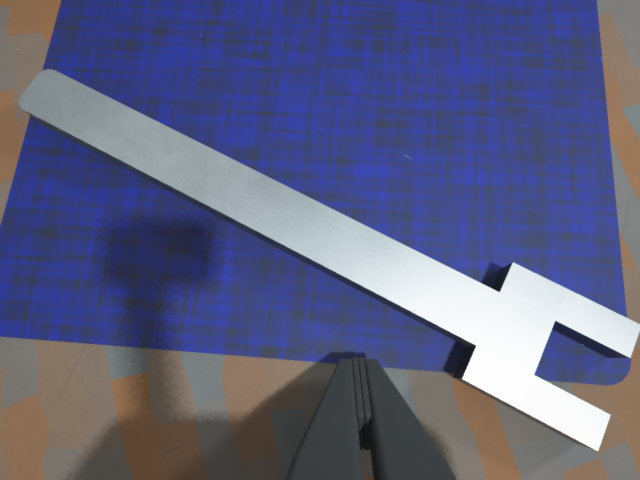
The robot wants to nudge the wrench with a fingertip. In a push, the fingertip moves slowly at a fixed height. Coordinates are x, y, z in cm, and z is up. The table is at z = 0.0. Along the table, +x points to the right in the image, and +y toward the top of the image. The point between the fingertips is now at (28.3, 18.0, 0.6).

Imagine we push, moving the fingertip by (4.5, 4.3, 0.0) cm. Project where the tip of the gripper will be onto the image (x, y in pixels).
(475, 252)

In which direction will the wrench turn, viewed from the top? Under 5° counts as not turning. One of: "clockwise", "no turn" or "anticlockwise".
anticlockwise

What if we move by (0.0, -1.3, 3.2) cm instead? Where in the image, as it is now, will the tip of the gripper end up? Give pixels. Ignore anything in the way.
(366, 424)

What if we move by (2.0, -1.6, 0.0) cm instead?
(416, 422)

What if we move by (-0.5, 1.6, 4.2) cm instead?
(348, 317)

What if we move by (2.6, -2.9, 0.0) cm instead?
(437, 463)

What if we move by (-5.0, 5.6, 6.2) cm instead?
(169, 147)
